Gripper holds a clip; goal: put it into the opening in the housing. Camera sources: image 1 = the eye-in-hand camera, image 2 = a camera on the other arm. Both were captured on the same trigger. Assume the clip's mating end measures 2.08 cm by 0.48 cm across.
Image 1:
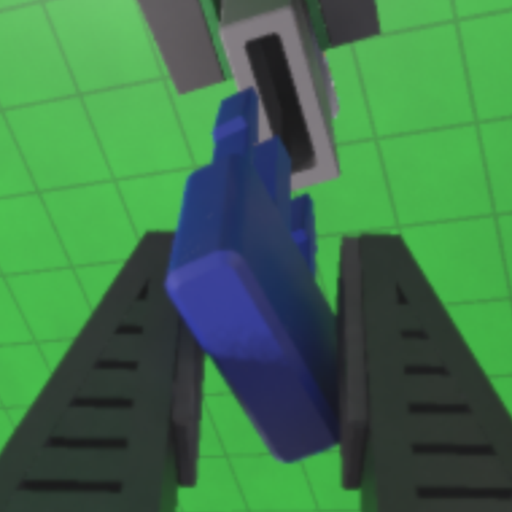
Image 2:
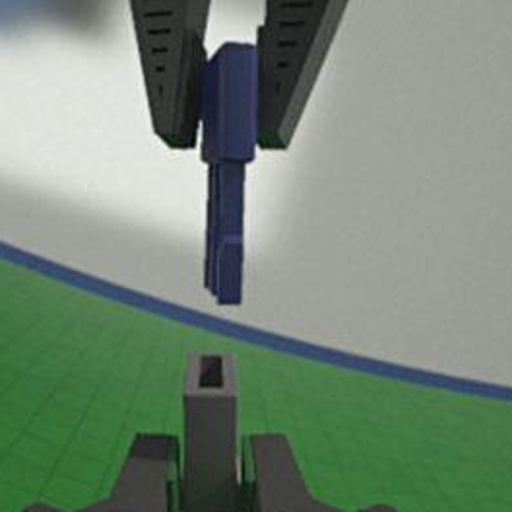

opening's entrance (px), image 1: [282, 106]
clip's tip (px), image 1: [268, 154]
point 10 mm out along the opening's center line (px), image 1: [283, 130]
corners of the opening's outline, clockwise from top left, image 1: [242, 42], [279, 30], [319, 166], [285, 176]
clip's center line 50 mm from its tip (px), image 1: [259, 359]
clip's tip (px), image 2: [221, 295]
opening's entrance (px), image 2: [210, 370]
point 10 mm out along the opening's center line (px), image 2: [210, 327]
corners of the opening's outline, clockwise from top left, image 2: [199, 355], [222, 355], [224, 388], [197, 388]
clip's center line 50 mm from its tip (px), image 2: [228, 61]
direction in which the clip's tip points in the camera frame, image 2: [-0.03, 1.00, -0.09]
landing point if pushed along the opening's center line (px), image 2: [220, 371]
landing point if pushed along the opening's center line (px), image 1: [267, 109]

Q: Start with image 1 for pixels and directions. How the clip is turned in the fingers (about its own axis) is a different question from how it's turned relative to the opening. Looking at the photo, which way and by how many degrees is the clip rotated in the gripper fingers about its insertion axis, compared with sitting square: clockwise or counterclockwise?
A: counterclockwise, 27.5°

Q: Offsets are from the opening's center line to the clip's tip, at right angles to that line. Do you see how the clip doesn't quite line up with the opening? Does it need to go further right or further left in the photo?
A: It needs to go further right.

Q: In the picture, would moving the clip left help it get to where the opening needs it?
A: No

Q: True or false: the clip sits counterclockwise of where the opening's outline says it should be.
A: True.

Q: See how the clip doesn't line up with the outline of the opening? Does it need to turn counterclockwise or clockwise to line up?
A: clockwise

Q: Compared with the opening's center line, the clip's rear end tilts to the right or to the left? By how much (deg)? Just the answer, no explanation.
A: left, 1.4°
